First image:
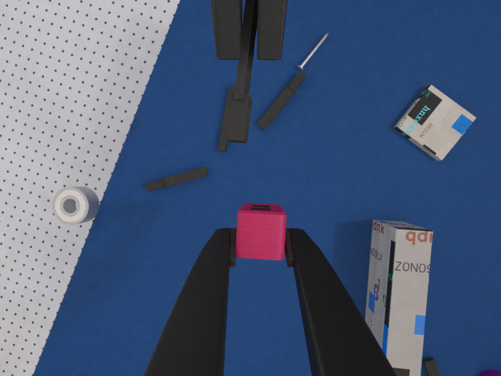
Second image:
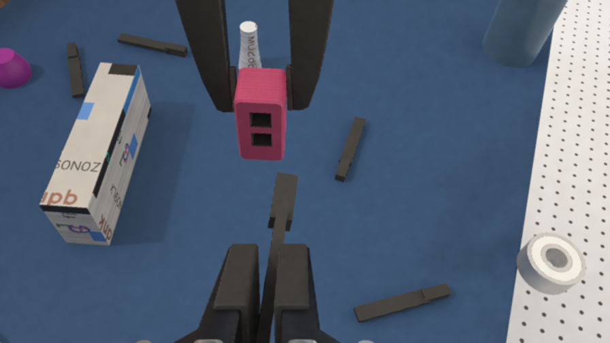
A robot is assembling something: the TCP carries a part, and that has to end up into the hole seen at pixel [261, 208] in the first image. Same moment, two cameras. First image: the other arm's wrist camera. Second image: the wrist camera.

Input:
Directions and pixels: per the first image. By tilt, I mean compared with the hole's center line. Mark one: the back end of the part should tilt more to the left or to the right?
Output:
left
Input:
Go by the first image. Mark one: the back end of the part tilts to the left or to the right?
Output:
right
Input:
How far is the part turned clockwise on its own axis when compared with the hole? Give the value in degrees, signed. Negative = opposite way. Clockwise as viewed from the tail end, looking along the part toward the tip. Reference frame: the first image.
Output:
7
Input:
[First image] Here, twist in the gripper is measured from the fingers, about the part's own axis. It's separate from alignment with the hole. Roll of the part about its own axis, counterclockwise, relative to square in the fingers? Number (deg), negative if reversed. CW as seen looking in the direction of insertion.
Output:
-9
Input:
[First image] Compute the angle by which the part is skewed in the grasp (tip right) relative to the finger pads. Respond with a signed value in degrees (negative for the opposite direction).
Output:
-6
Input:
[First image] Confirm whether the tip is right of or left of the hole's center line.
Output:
left
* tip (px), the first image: [236, 141]
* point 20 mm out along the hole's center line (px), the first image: [263, 164]
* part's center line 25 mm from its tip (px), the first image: [243, 84]
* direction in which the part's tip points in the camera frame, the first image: [-0.12, 0.99, 0.05]
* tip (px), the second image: [286, 179]
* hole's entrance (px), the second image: [260, 120]
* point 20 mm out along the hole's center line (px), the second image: [256, 158]
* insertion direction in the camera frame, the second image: [0.04, -0.82, 0.57]
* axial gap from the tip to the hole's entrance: 29.5 mm
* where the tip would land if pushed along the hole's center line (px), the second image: [290, 121]
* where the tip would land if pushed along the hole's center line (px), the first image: [233, 207]
